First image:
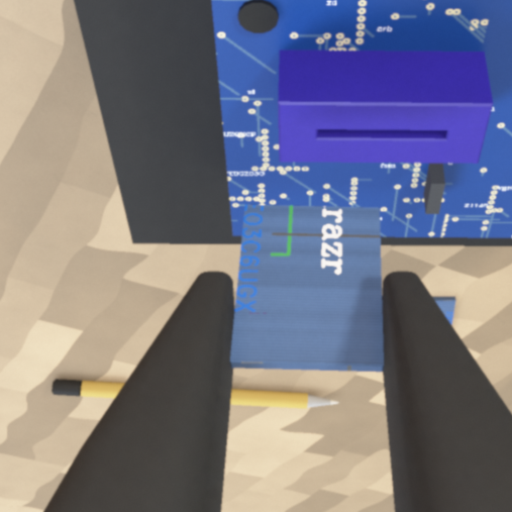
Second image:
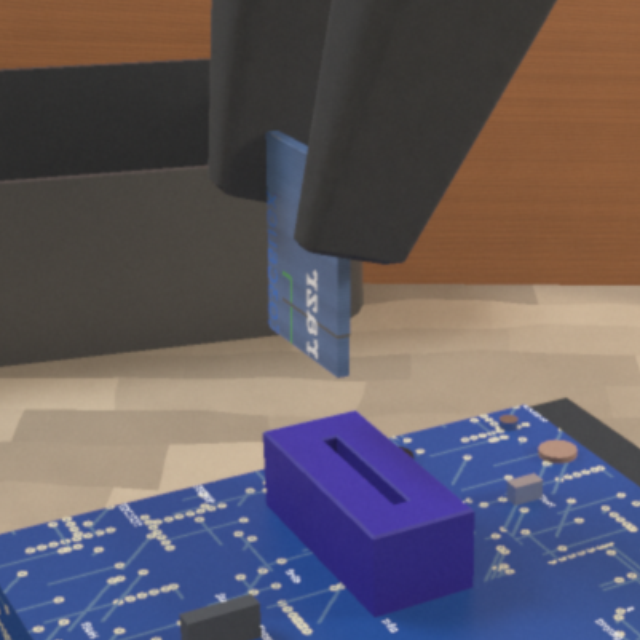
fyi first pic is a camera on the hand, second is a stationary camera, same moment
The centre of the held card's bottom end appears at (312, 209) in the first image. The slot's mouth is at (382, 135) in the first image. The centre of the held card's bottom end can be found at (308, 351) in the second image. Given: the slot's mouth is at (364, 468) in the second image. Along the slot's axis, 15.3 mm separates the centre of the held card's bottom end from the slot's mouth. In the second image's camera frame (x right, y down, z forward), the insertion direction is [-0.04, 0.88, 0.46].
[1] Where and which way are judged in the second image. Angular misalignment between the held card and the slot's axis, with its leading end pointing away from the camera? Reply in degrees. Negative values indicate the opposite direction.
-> -3

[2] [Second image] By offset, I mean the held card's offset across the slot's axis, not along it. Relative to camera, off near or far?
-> Far

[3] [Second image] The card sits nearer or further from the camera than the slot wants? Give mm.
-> Further, 11 mm.
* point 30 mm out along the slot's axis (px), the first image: (391, 270)
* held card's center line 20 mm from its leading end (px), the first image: (309, 302)
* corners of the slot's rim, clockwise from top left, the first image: (317, 130), (447, 131), (446, 139), (317, 138)
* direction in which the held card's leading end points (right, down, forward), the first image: [0.03, -0.76, 0.65]
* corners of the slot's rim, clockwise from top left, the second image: (322, 438), (336, 435), (408, 500), (394, 503)
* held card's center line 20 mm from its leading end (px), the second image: (307, 227)
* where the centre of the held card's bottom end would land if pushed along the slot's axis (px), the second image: (311, 438)
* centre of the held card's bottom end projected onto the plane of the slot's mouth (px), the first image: (312, 144)
